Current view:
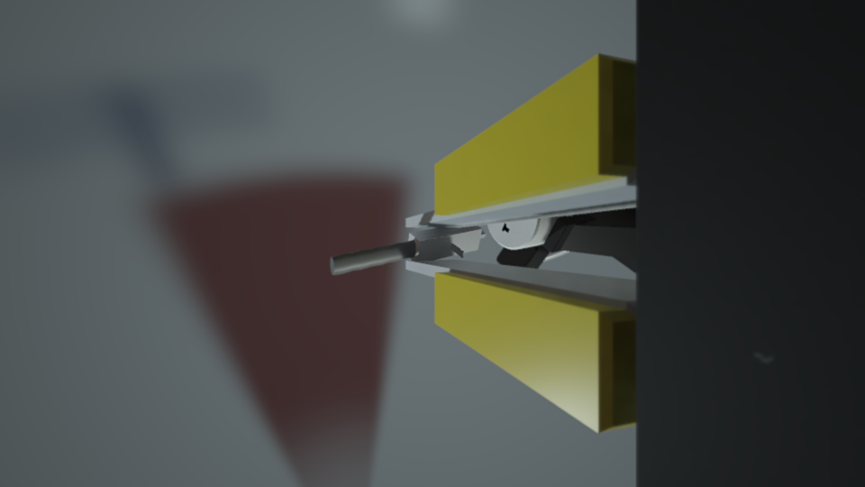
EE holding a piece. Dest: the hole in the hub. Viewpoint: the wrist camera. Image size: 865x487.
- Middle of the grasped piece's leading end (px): [483, 233]
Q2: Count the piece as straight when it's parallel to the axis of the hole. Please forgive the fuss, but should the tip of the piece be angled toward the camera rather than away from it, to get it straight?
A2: No
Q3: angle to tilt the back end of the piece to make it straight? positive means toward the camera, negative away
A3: +2°
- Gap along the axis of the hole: 25.9 mm
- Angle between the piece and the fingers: 75°
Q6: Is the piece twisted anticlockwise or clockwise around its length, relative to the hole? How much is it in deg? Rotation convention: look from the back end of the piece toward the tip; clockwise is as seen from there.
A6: Can't tell exactly from this view: somewhere between 20° clockwise and 21° anticlockwise. A closer look or another angle would help.
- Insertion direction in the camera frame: [0.81, -0.12, 0.58]
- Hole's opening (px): [506, 228]
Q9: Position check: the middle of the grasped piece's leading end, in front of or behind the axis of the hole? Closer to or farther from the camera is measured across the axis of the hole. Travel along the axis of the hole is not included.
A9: In front
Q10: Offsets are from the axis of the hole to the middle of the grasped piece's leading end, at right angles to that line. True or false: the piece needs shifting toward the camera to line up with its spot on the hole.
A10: False
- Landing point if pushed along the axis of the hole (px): [522, 227]
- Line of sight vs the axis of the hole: 43°
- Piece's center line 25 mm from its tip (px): [438, 243]
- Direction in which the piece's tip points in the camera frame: [0.82, -0.18, 0.54]
